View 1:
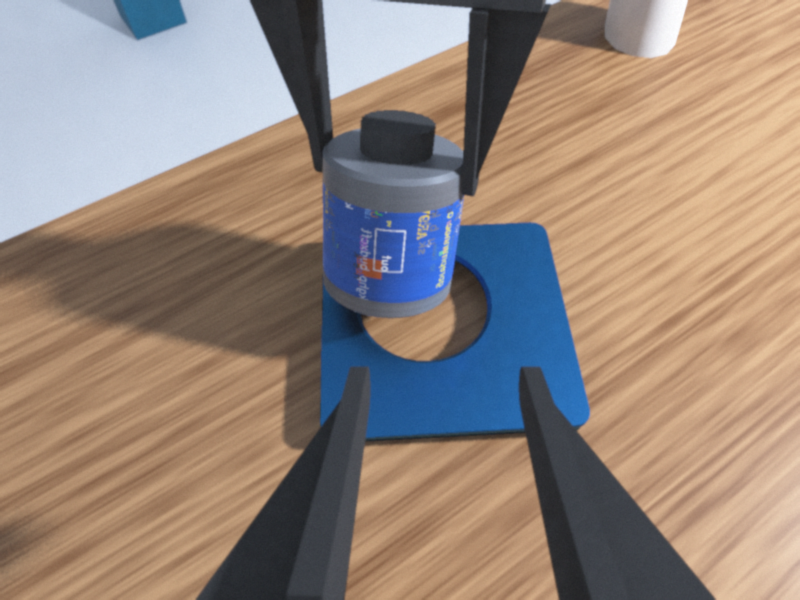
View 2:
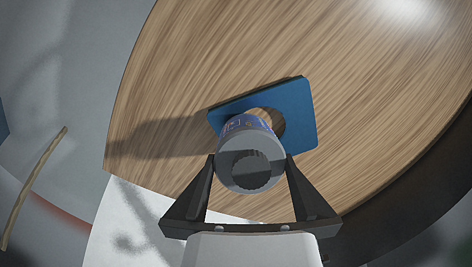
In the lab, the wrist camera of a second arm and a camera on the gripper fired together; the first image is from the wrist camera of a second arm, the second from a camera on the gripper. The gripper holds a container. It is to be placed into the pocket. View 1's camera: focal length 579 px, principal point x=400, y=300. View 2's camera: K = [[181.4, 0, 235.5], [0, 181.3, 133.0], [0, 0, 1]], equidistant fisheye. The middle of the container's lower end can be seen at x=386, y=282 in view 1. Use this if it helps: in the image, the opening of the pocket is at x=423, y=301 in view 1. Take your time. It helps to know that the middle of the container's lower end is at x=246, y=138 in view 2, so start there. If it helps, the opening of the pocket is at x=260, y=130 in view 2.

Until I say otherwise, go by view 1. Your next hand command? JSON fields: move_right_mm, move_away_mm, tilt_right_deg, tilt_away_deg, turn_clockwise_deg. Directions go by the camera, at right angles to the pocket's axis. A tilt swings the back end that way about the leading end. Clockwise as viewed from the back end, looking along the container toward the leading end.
{"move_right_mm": 18.1, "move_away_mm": -3.3, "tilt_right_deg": -4, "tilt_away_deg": -22, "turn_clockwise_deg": 0}
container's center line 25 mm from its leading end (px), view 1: x=390, y=237
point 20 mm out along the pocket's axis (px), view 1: x=425, y=278
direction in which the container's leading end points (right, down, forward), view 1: [-0.07, 0.81, 0.58]
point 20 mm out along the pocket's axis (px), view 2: x=263, y=141
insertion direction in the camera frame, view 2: [-0.06, -0.64, 0.76]
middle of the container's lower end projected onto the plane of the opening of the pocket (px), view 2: x=245, y=132
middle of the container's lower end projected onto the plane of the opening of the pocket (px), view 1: x=387, y=295

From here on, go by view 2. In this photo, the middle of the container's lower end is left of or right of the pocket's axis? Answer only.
left

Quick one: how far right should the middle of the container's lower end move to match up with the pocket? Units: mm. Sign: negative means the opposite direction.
18.3
